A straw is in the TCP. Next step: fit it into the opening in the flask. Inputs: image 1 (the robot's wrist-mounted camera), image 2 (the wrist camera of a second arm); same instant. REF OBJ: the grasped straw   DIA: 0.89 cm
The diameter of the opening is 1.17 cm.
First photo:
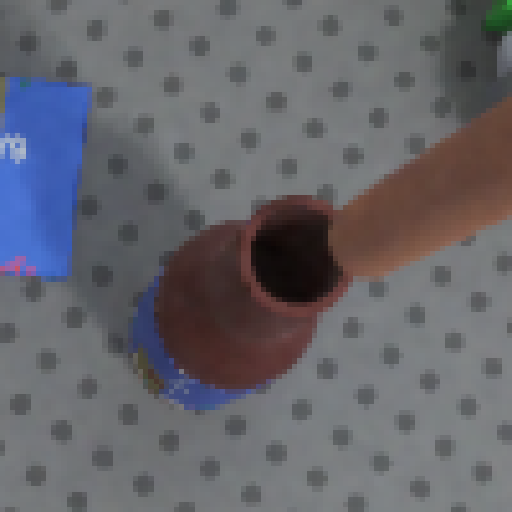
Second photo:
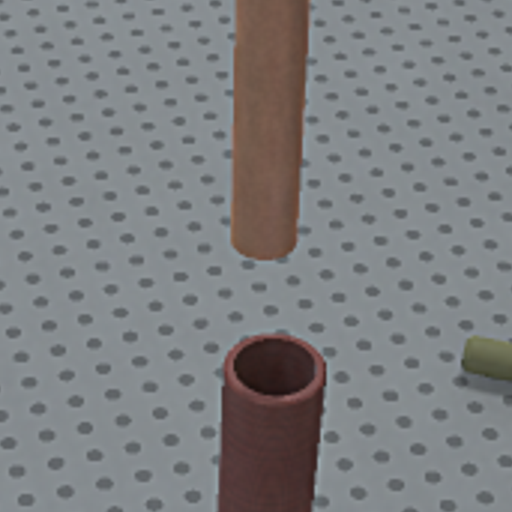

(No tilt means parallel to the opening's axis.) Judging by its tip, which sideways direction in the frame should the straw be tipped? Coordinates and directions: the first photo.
Right
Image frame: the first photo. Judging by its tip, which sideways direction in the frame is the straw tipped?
Left
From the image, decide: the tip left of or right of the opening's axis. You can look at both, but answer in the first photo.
right
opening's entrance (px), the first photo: (298, 255)
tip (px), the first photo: (368, 238)
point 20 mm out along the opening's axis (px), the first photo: (331, 228)
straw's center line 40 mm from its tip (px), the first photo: (481, 174)
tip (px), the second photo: (264, 239)
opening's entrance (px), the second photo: (275, 366)
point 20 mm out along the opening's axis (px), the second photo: (283, 256)
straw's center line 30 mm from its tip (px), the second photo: (271, 39)
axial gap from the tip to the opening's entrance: 20.0 mm
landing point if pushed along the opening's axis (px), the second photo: (257, 349)
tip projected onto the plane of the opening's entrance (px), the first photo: (332, 264)
